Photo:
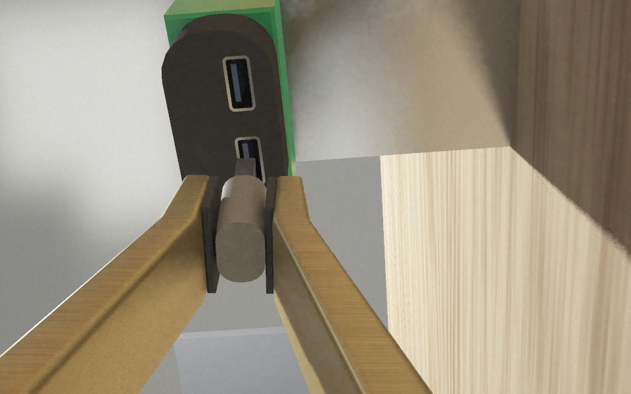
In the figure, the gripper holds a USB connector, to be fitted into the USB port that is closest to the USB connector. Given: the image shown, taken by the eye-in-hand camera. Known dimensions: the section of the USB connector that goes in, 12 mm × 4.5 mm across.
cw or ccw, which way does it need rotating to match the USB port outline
ccw
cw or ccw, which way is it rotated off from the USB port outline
cw
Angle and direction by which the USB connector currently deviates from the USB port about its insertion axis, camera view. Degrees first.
5.2° clockwise
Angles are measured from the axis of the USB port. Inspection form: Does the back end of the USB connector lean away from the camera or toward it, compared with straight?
The back end leans 3.8° toward the camera.
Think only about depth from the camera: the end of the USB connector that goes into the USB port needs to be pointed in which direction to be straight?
Toward the camera
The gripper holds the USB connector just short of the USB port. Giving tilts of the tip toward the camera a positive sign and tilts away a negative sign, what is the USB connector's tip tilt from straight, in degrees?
-3.8°
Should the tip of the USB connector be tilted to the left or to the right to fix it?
The tip should be tilted to the right.
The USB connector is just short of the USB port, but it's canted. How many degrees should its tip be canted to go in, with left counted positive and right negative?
-2.3°
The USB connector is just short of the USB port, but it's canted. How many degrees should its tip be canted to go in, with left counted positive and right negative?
-2.3°
